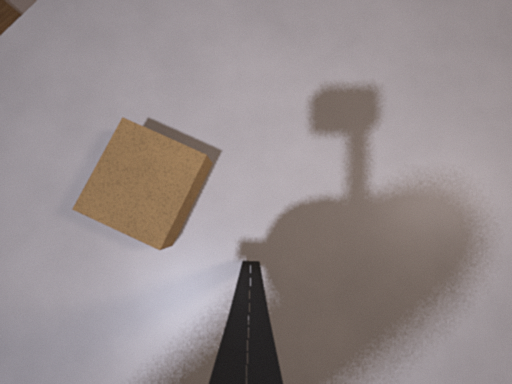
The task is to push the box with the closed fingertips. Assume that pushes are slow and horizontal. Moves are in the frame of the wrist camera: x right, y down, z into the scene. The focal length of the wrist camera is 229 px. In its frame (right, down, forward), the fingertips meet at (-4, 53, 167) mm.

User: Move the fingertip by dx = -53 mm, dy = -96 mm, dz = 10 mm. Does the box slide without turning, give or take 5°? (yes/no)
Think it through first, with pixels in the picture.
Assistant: The push goes from (250, 264) to (182, 135).
In the picture, it goes mostly up.
The center of mass is at (148, 184). Projected to the push's height, it's at (152, 185).
The push's line passes right of the center of mass.
Pushing up, right of the center of mass, turns it counterclockwise.
Answer: no
